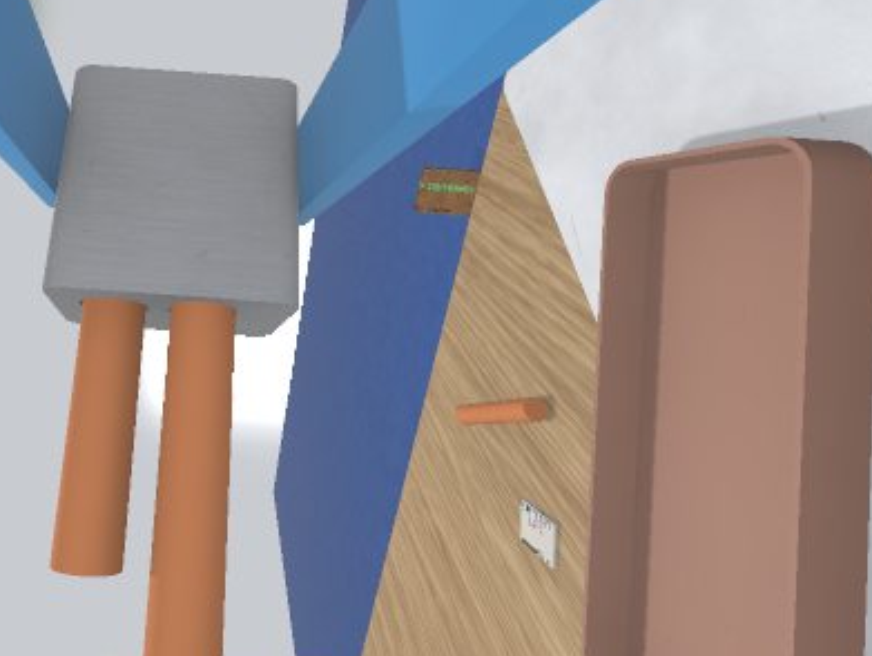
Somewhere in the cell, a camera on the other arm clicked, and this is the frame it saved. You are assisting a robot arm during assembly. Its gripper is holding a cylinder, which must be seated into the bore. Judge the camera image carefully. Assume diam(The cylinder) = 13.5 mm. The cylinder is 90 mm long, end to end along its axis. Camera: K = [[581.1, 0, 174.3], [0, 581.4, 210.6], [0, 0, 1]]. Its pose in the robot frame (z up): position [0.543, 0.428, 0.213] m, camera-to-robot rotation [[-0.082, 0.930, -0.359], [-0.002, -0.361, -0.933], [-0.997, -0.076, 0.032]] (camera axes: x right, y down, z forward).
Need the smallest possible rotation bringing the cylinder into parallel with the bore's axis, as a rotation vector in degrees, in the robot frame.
[0, 0, 0]
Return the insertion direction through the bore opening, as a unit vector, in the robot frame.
[-1.00, 0.00, 0.01]
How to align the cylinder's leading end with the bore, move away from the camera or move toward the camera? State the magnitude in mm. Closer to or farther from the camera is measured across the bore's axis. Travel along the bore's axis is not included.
Can't tell exactly from this view: somewhere between 1.0 mm away and 12.0 mm away. I'd look again from closer, or from another side.
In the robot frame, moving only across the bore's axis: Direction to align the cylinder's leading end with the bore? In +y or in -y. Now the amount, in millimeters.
Unclear from this view: probably between 8.0 mm -y and 2.0 mm +y. I'd look again from closer, or from another side.
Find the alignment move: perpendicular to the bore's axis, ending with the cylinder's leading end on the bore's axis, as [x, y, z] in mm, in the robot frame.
[0.0, -5.1, 0.0]
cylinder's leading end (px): (203, 308)
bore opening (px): (202, 312)
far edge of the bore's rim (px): (201, 318)
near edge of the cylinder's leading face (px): (203, 301)
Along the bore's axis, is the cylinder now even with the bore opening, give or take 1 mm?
yes
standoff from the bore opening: 0.2 mm
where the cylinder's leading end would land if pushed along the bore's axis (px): (203, 307)
